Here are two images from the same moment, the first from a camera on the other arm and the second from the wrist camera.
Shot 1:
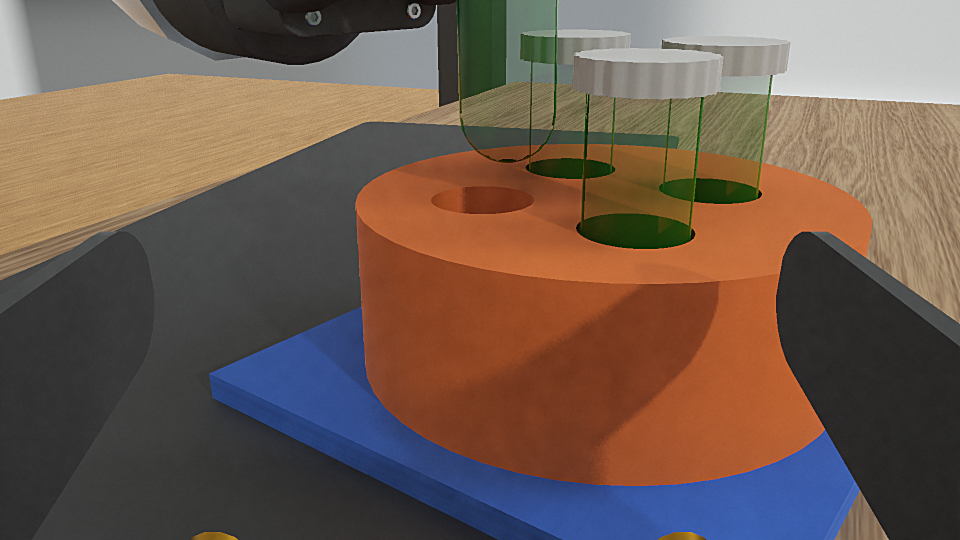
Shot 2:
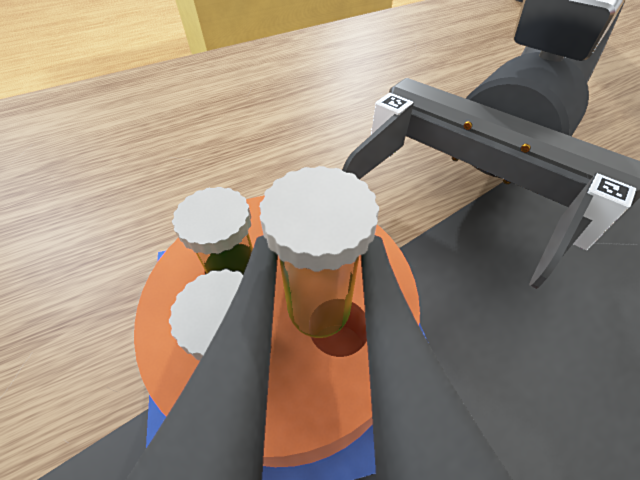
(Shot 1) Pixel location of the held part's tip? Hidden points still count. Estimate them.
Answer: [507, 161]

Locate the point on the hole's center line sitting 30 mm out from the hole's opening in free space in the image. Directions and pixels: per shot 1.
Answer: [482, 74]

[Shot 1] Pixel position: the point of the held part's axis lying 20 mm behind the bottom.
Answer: [507, 78]

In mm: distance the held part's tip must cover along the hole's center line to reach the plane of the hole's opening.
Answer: 8 mm

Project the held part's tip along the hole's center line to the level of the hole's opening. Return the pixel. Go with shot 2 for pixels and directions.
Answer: [319, 326]

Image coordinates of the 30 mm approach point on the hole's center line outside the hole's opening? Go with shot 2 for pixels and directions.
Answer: [341, 291]

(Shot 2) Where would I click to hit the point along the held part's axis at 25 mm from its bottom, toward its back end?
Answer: [319, 287]

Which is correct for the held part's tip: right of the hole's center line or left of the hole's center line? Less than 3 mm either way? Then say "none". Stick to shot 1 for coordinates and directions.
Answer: Right

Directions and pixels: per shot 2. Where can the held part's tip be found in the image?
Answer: [319, 318]

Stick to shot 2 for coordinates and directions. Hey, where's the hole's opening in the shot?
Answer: [339, 326]

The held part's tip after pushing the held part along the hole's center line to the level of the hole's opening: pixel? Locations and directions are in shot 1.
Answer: [507, 193]

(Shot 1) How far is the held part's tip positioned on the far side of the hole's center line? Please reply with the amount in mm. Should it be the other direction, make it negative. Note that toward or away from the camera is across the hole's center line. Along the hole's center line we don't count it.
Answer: 5

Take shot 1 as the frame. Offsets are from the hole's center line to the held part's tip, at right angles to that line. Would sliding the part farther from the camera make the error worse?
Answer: Yes

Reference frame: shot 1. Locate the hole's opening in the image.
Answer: [482, 199]

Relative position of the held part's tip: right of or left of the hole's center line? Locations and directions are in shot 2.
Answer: Left

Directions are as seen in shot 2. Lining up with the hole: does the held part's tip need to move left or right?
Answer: Right

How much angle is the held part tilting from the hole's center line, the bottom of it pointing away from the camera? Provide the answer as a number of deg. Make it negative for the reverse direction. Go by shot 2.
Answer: 0
